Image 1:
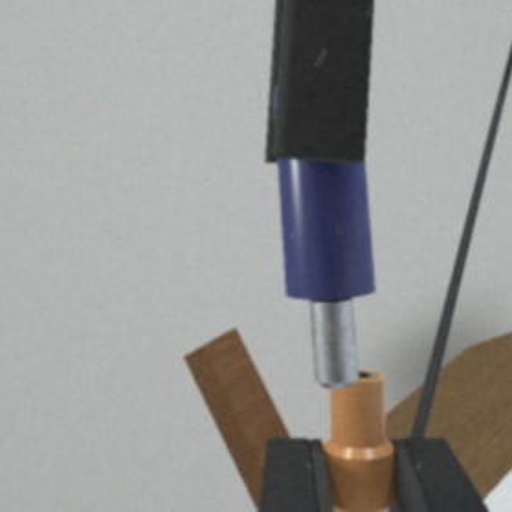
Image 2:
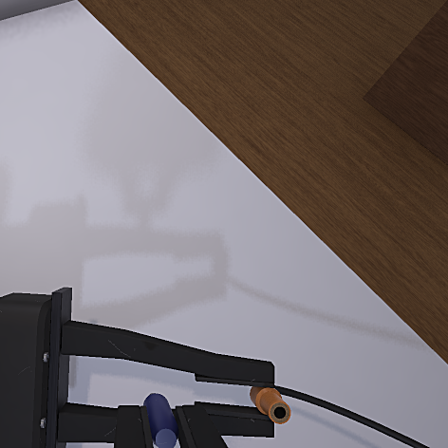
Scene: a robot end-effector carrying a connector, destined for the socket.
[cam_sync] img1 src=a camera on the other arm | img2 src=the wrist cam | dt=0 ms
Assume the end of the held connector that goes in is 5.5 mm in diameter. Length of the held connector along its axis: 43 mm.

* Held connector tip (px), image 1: [337, 385]
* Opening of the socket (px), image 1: [356, 375]
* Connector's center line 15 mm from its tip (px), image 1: [328, 259]
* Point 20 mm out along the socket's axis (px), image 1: [354, 271]
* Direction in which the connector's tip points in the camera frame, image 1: [0.06, 0.99, -0.16]
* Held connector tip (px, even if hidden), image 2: [153, 398]
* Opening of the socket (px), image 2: [279, 412]
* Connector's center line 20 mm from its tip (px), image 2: [158, 415]
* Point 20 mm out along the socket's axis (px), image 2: [298, 432]
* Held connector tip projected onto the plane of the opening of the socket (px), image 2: [150, 387]
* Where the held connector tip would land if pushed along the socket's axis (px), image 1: [339, 501]

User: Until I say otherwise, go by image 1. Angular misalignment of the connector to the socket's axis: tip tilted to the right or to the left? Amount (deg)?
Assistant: 3.3 degrees right

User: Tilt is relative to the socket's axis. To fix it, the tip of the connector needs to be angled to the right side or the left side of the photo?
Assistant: It needs to be angled to the left side.

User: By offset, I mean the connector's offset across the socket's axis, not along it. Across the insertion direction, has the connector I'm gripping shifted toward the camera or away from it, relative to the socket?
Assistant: It has shifted toward the camera.

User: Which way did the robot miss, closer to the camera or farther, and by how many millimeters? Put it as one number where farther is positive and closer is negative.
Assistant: -63.7 mm

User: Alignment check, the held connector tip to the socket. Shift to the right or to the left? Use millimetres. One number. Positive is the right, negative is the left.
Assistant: 3.0

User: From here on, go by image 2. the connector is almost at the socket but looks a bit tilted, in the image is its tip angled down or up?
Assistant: its tip is angled down.

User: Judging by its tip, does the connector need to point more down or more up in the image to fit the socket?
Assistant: up
